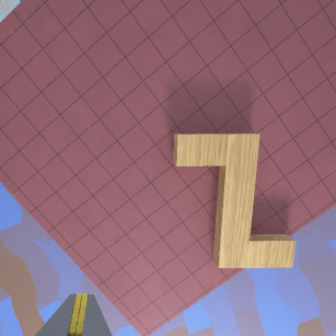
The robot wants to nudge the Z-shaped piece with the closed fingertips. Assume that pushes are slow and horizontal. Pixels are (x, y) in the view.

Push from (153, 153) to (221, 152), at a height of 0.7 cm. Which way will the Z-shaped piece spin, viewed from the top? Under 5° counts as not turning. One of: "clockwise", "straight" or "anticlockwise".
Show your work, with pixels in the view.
In the view, it goes mostly right.
The center of mass is at (234, 202).
The push's line passes above the center of mass.
Pushing right, above the center of mass, turns it clockwise.
Answer: clockwise
